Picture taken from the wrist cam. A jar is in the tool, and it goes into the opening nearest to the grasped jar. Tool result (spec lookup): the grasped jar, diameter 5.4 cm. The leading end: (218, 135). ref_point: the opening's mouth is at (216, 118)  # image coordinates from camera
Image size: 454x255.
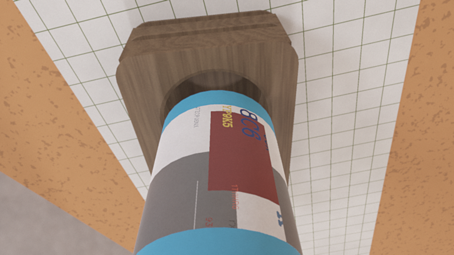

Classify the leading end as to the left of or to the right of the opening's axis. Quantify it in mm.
right, 0.3 mm
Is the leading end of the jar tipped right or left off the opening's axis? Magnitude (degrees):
right, 3°
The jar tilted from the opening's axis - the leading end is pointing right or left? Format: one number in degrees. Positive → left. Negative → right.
-3
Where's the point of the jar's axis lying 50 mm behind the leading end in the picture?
(218, 223)
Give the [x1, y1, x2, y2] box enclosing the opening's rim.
[163, 72, 268, 155]
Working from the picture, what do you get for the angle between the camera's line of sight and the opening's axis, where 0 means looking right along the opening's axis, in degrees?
38°
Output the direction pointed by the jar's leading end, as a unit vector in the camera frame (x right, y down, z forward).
[-0.02, -0.62, 0.78]
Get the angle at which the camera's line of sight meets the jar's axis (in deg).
40°
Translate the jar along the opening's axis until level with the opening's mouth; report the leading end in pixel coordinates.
(217, 119)
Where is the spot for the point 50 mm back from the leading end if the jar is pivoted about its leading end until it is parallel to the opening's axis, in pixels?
(224, 224)
